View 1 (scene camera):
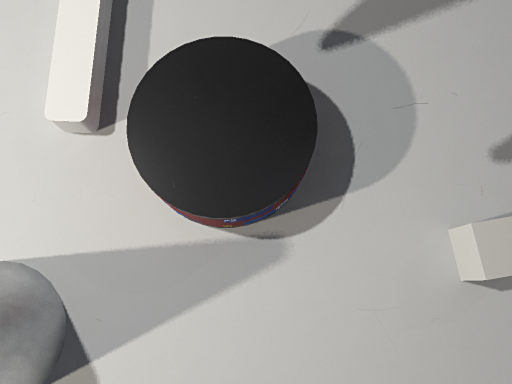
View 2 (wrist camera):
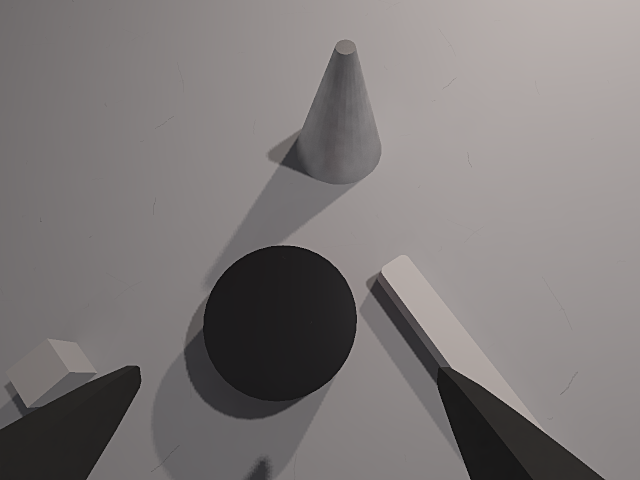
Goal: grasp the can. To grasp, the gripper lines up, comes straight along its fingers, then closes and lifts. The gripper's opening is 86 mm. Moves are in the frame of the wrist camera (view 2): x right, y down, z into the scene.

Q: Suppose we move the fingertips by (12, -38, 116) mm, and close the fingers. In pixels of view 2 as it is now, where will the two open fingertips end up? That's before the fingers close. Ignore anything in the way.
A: (256, 242) and (394, 242)

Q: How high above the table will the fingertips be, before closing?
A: 27 mm

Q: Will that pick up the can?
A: No.

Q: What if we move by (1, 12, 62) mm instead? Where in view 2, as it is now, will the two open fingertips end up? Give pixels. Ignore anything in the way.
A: (209, 349) and (394, 350)

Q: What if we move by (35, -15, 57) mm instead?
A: (283, 291) and (472, 291)
